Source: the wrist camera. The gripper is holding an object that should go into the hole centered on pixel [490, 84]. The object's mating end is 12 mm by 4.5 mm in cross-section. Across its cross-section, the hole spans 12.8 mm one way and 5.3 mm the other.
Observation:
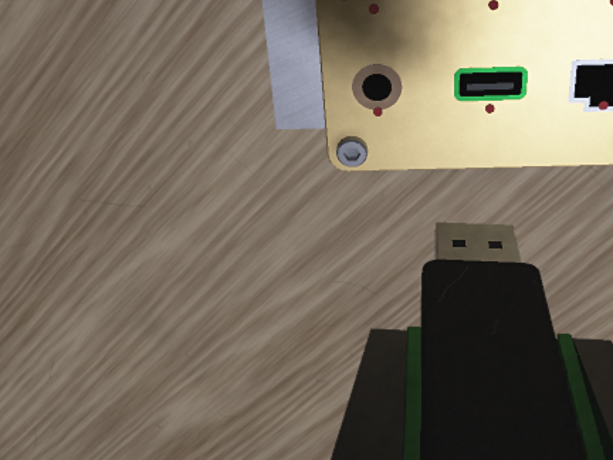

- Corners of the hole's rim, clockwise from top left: (459, 73), (522, 71), (521, 95), (459, 96)
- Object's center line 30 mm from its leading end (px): (490, 383)
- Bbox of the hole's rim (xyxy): [459, 71, 522, 96]
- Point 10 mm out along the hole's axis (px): (497, 104)
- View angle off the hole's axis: 24°
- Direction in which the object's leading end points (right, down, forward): [0.07, -0.40, 0.91]
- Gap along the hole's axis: 41 mm
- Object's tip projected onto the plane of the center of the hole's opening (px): (451, 120)
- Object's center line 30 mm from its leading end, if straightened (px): (503, 387)
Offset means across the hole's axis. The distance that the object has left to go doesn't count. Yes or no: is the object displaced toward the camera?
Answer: No
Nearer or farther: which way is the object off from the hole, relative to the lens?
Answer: Farther
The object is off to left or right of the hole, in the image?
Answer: Left
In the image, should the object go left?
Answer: No
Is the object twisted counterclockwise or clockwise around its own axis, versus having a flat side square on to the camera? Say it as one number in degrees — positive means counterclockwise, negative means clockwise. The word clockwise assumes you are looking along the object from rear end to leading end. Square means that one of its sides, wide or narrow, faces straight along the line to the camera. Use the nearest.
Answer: -8
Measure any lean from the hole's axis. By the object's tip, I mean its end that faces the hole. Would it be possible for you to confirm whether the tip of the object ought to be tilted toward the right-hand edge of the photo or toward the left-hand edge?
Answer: It ought to be tilted toward the left-hand edge.
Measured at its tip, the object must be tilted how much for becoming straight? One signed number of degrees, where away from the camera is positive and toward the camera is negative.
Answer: -2°
